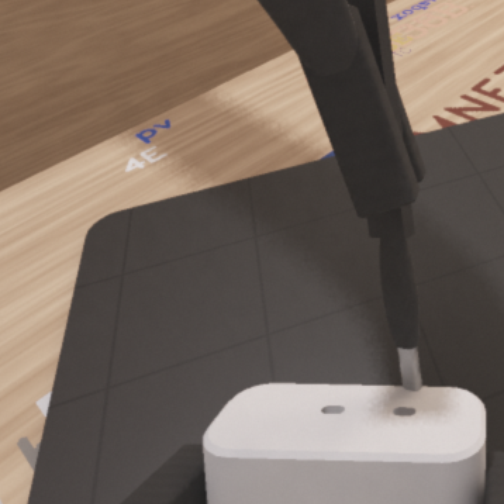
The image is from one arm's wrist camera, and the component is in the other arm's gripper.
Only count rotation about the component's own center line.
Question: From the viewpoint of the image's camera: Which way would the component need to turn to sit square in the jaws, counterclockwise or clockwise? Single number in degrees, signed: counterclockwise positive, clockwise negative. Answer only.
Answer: 25
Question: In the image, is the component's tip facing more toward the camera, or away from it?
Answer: Away
